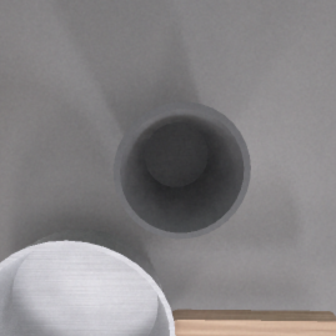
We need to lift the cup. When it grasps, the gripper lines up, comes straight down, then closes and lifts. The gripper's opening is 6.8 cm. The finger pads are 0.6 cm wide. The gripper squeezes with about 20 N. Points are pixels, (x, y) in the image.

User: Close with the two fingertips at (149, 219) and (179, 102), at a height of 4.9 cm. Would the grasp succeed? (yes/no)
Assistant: no
